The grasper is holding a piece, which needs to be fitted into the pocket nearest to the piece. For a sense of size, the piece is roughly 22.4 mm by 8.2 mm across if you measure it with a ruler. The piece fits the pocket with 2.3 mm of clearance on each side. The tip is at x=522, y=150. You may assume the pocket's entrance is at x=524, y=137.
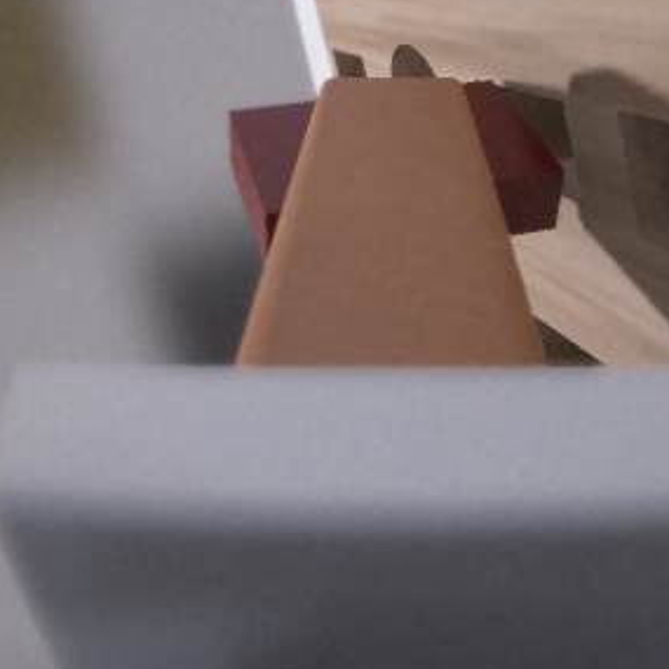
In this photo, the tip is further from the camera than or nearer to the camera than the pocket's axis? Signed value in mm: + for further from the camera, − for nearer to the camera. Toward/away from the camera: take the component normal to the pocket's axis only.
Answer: -4.3
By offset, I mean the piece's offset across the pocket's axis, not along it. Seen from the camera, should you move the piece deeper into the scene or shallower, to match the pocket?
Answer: Deeper
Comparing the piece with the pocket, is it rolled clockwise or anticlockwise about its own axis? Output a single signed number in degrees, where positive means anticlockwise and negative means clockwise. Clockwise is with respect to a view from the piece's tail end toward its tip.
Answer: -22
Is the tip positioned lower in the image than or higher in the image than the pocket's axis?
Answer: lower
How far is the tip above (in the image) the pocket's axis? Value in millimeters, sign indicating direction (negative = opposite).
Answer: -1.5
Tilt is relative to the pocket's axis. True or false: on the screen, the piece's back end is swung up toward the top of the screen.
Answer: True
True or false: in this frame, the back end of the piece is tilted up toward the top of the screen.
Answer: True
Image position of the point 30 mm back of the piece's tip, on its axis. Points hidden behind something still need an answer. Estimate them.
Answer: x=284, y=183
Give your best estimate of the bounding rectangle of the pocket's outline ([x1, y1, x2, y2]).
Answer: [474, 79, 582, 205]
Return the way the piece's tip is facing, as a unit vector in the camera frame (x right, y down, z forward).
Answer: [0.95, -0.14, 0.27]
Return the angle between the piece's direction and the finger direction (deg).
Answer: 73°
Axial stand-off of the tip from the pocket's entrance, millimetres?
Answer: 2.5 mm
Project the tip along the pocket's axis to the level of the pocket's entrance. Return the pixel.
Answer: x=540, y=144
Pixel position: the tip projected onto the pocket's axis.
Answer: x=507, y=142
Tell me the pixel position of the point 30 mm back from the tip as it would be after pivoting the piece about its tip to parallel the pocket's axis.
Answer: x=292, y=224
